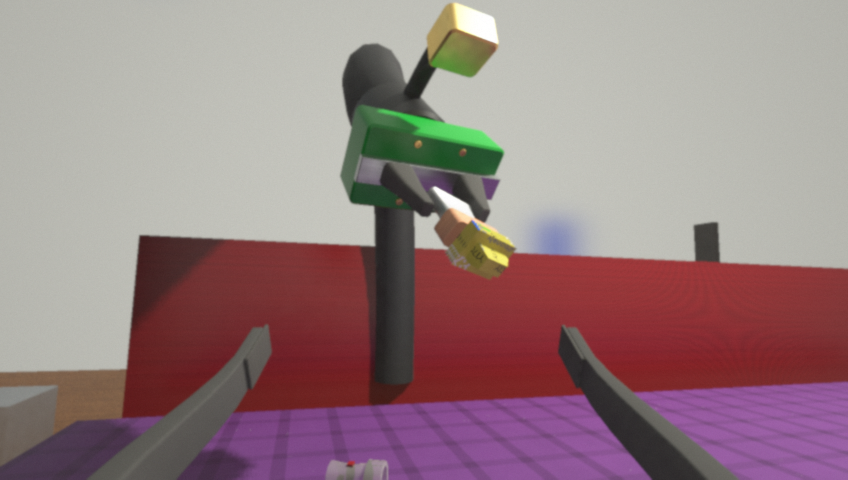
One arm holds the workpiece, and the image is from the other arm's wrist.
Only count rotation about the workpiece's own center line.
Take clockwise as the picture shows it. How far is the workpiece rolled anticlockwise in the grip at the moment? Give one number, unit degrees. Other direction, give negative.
-19
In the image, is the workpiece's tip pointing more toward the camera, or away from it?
toward
